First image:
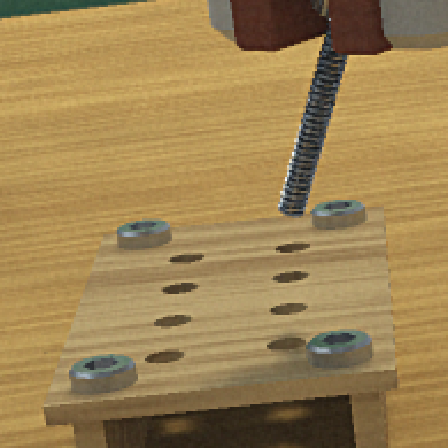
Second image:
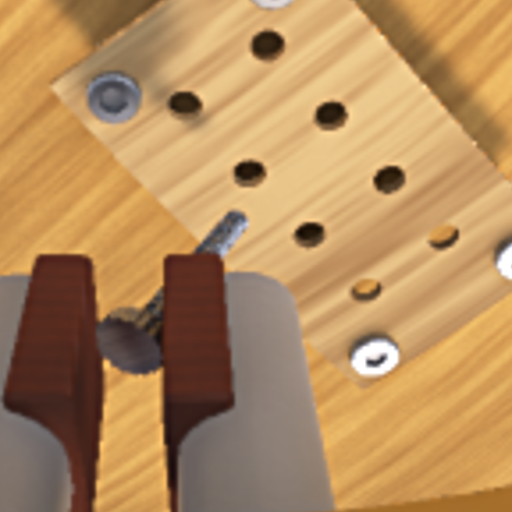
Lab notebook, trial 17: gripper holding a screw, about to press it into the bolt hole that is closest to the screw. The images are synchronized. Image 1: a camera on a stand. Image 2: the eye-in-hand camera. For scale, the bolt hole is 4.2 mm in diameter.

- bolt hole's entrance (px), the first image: [288, 308]
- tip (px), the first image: [290, 211]
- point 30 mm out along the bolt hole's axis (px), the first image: [252, 32]
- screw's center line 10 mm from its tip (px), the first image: [313, 130]
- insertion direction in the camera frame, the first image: [0.08, 0.93, 0.37]
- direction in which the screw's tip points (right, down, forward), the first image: [-0.30, 0.78, 0.55]
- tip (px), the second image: [237, 219]
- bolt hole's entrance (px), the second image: [249, 173]
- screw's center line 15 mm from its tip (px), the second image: [179, 287]
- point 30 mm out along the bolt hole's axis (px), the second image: [269, 315]
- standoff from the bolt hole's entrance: 11.0 mm
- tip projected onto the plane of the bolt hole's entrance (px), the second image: [232, 174]
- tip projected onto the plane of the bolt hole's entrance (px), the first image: [303, 310]
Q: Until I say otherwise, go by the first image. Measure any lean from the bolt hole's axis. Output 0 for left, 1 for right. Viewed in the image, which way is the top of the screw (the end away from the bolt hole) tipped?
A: 1
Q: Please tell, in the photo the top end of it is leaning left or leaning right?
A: right
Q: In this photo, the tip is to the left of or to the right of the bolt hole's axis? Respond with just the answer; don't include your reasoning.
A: right
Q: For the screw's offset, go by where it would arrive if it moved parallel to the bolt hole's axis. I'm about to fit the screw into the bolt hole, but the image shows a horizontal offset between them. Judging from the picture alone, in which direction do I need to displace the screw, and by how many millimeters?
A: Left, 1.5 mm.
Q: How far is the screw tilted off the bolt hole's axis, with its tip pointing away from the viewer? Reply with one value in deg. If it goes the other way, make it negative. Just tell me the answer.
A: 17
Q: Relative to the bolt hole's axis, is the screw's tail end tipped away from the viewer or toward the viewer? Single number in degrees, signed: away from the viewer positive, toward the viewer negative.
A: -17
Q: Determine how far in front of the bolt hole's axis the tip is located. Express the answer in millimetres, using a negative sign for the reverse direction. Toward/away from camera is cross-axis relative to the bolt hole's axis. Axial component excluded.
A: 1.3
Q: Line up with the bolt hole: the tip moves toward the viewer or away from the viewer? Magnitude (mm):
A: 1.3 mm away
